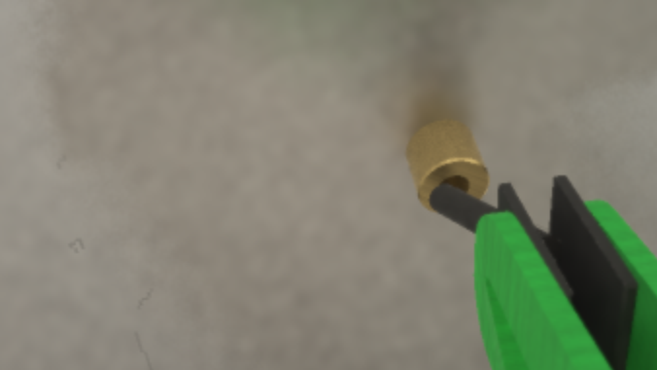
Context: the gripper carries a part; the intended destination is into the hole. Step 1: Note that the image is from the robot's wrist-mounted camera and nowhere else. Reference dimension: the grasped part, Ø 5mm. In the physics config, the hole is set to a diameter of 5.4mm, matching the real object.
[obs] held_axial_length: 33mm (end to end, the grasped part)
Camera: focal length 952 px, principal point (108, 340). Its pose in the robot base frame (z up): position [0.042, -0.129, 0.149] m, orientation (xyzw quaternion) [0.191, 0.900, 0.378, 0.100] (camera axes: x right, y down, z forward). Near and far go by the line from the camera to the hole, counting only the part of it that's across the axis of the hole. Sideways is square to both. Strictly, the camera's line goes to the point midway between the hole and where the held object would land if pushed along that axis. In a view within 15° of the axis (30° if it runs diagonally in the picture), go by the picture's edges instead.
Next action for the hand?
Swing the part's rear end 19° to the left and 17° further from the camera, pivoting on its leading end. Move the part 0.002 m to the right and 0.002 m further from the camera. Then push it straight in.
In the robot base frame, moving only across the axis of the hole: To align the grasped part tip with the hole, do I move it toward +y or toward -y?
+y
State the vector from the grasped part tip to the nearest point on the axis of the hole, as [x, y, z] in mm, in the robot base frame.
[-2.4, 1.4, 0.0]
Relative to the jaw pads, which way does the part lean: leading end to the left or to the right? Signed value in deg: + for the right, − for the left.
-14
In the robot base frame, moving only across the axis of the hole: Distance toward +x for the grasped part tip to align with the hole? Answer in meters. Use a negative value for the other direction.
-0.002
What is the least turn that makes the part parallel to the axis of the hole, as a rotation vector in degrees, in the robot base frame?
[-18, 19, 0]
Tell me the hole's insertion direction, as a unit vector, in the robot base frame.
[0.00, 0.00, -1.00]
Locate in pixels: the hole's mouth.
(453, 188)
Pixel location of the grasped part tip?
(442, 197)
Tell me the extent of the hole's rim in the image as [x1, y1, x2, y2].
[437, 175, 469, 200]
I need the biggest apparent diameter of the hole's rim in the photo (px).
33
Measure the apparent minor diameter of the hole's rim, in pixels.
23
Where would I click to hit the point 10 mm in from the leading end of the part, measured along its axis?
(469, 212)
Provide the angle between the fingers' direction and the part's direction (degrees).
19
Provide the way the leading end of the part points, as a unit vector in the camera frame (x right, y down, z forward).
[-0.13, -0.37, 0.92]
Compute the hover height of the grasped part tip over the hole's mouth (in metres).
0.003
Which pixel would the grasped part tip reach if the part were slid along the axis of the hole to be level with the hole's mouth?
(438, 186)
